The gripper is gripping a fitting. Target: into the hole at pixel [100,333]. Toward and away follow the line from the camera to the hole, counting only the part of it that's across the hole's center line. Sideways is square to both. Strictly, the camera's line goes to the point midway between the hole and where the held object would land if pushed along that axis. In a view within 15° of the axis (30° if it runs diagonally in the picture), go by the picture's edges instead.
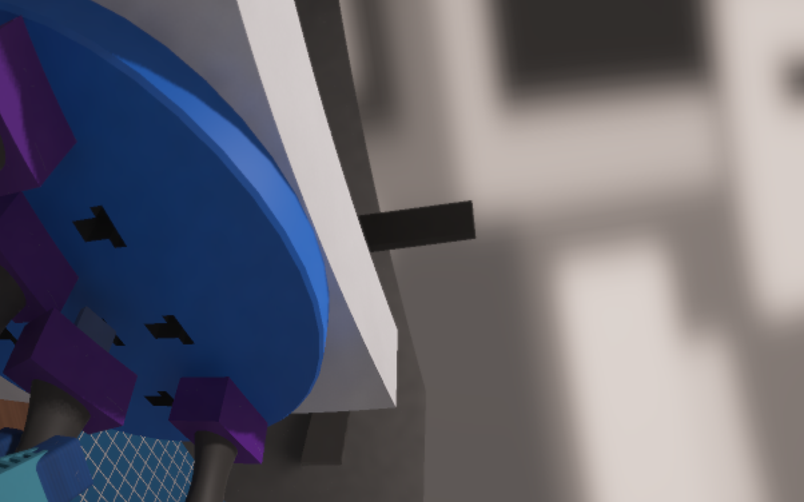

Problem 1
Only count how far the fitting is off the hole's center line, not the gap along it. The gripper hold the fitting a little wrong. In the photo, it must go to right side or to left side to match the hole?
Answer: Right side
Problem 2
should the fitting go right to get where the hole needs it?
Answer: yes
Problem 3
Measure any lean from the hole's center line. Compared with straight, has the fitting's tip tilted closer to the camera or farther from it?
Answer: Farther from the camera.
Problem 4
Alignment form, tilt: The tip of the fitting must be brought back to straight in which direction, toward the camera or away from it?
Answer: The tip must be brought back 2° toward the camera.
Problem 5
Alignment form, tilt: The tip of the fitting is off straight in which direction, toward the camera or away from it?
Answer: The tip is off straight by 2° away from the camera.
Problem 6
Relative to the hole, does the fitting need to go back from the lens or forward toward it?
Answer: Back from the lens, 15.6 mm.
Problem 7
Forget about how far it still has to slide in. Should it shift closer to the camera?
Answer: No
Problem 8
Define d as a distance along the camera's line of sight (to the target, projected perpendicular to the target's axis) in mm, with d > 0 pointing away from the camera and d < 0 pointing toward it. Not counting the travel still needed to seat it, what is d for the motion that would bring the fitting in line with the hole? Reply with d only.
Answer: 15.6
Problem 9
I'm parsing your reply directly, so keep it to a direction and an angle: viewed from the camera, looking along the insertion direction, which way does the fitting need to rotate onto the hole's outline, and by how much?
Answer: clockwise 18°
